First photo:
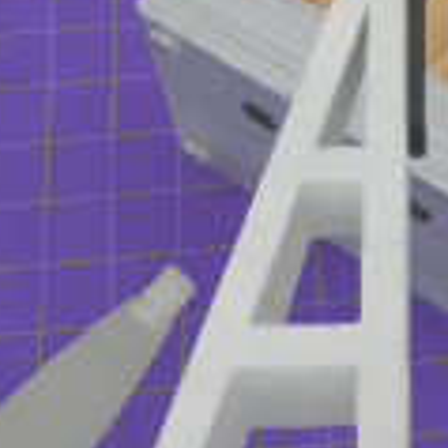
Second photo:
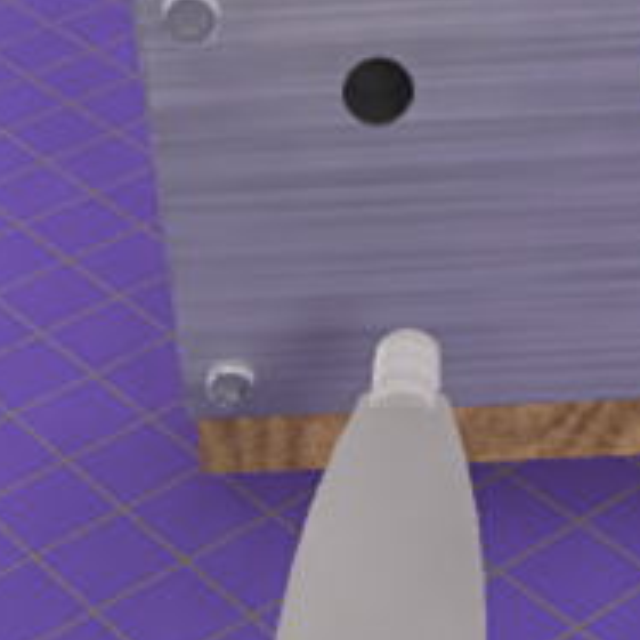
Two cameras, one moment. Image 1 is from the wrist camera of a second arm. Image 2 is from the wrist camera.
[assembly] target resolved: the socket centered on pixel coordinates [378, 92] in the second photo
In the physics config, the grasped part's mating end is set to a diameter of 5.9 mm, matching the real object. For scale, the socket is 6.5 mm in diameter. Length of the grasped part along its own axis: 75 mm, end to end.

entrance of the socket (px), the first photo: (259, 117)
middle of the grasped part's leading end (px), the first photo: (183, 277)
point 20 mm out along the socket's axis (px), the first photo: (181, 216)
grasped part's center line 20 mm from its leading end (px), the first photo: (93, 377)
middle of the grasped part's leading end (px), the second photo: (408, 355)
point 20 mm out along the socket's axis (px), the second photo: (383, 202)
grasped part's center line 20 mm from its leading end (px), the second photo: (394, 497)
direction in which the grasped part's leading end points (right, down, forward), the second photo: [0.09, -0.75, 0.65]
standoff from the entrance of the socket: 25 mm
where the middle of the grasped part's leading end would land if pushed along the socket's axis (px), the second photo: (400, 211)
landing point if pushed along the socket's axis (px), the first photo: (274, 156)
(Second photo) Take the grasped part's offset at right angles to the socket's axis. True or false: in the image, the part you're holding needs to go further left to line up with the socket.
True
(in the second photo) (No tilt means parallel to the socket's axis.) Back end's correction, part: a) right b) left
a
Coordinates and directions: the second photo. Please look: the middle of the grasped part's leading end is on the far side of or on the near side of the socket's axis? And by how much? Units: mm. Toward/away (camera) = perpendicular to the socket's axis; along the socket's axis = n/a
13 mm to the far side
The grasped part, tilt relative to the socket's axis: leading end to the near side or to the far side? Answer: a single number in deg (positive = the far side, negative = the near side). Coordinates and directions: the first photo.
-2
